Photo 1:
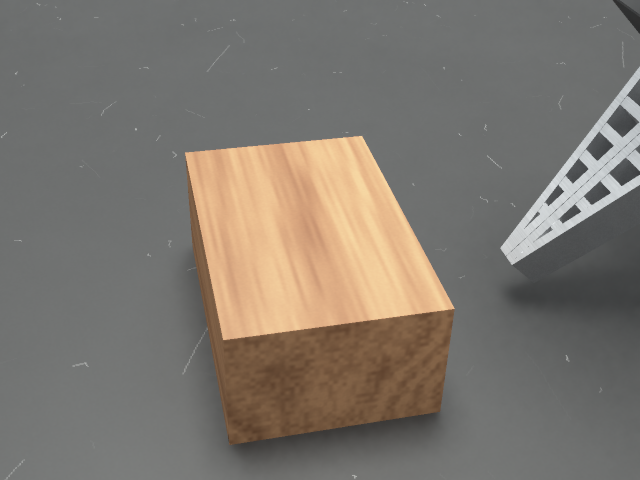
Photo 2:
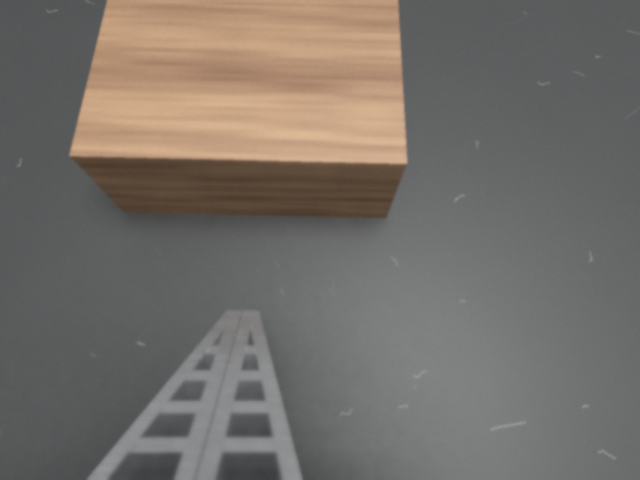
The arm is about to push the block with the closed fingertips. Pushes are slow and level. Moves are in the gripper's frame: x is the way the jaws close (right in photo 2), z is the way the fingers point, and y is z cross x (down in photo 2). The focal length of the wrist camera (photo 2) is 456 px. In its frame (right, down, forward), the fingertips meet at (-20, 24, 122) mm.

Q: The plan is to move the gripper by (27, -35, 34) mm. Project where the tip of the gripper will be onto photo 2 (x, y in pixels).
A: (341, 168)

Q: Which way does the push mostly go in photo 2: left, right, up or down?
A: up

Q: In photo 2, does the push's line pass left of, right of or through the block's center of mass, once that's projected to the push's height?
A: Right of it

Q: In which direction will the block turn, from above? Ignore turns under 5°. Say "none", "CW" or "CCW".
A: CCW
